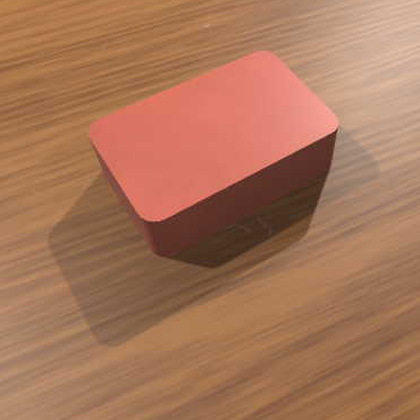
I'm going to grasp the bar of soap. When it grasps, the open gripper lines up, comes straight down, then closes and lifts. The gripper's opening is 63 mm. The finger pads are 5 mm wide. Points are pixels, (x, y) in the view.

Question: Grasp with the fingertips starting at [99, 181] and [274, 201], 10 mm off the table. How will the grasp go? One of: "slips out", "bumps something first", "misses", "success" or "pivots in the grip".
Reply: slips out
